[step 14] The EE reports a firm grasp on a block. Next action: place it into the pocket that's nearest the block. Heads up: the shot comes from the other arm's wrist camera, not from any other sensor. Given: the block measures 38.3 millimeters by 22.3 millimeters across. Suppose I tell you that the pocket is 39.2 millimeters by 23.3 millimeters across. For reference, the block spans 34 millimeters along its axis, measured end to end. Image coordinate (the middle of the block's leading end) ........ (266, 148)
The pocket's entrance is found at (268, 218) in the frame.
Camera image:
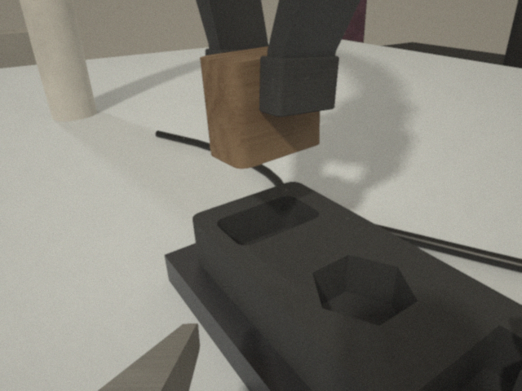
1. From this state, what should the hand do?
Roll the block 3° clockwise, as seen from its top. Then slide it straight in.
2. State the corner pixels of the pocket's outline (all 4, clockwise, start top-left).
(212, 221), (289, 194), (324, 214), (242, 248)
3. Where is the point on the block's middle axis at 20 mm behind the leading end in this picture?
(263, 94)
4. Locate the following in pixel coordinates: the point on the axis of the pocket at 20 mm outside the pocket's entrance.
(267, 173)
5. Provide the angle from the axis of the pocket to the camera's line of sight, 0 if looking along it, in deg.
59
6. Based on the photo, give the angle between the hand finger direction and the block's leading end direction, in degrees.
5
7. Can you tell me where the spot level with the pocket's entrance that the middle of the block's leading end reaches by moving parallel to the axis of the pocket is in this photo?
(268, 218)
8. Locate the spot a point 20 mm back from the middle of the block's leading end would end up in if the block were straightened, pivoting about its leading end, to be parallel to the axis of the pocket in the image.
(264, 94)
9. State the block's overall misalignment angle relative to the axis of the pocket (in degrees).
1
